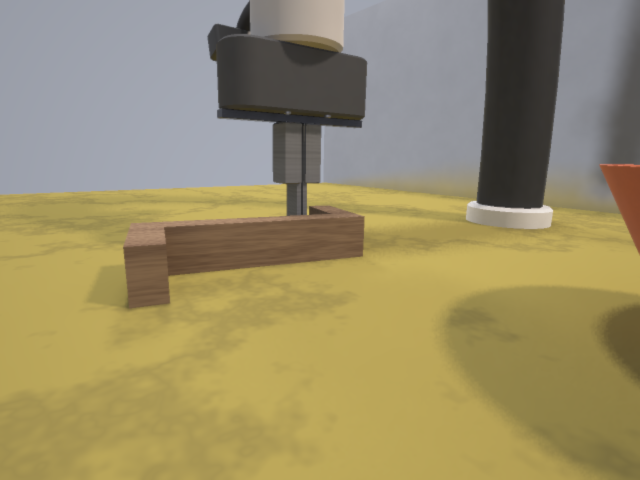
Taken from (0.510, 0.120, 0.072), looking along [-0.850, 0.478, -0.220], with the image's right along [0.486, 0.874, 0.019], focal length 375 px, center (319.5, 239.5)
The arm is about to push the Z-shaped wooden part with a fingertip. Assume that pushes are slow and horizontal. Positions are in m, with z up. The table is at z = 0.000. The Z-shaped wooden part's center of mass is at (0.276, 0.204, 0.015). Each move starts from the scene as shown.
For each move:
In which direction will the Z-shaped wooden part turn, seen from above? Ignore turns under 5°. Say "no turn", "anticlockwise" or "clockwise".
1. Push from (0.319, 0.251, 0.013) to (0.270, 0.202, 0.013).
anticlockwise
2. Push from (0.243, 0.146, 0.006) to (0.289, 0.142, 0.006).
anticlockwise
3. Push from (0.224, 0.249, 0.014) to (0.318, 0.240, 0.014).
clockwise
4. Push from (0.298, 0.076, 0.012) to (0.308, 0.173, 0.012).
anticlockwise
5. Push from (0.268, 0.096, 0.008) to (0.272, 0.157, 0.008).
no turn
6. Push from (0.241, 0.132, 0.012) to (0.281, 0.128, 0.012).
anticlockwise
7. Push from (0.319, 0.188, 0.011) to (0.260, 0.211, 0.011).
no turn
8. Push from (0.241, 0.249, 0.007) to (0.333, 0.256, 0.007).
clockwise
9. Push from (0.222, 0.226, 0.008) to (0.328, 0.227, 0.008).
clockwise
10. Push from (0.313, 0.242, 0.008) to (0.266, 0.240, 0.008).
anticlockwise
